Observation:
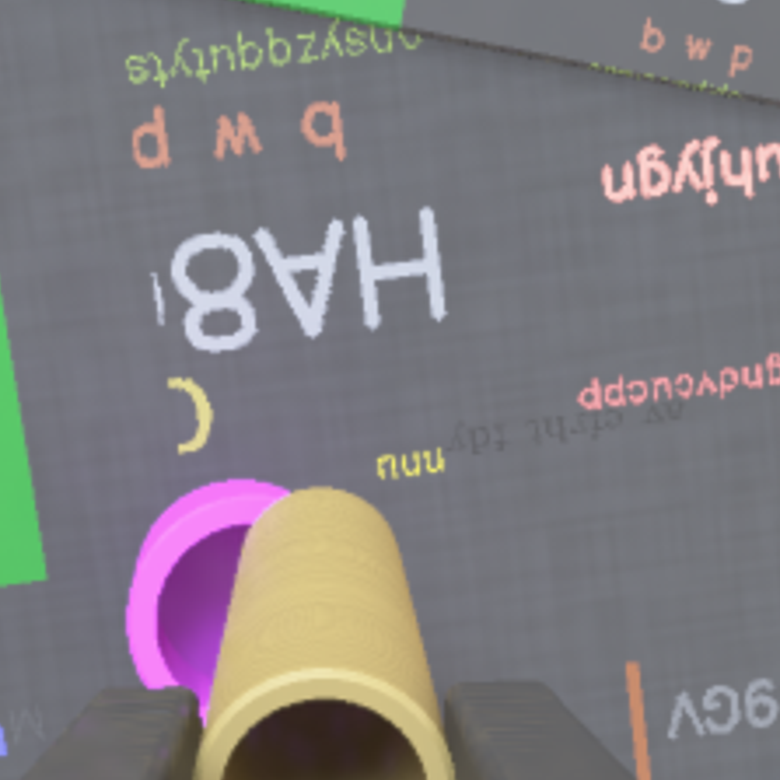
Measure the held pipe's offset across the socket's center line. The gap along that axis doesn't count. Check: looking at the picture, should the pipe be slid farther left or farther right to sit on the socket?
Farther left
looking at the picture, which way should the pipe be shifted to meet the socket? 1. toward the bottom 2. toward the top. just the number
1
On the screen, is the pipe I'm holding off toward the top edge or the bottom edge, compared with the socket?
top
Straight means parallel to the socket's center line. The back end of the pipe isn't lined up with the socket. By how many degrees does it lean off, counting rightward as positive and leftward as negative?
-4°
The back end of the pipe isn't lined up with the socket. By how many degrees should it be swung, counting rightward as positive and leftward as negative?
+4°
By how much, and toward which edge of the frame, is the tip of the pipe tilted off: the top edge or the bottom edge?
6° toward the top edge
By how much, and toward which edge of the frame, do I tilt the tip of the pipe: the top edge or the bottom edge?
6° toward the bottom edge
